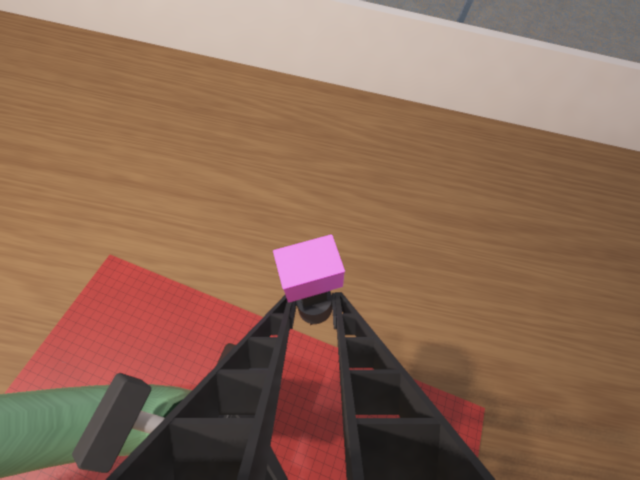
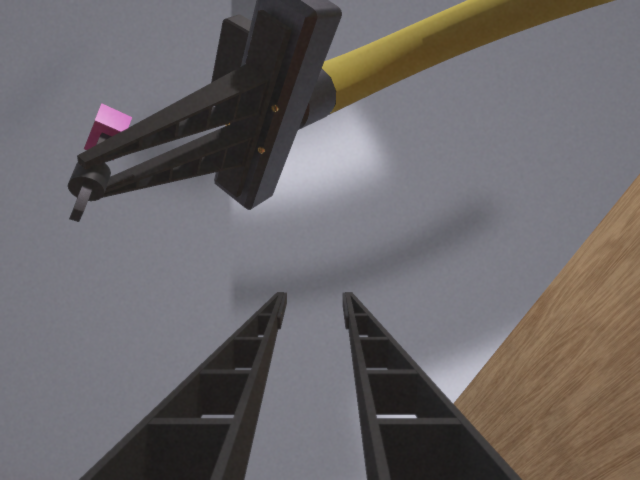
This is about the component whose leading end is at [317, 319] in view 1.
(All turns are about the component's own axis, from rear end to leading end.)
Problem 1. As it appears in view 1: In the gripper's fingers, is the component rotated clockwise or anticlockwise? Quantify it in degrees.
anticlockwise, 16 degrees
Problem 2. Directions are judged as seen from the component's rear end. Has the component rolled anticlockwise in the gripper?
yes
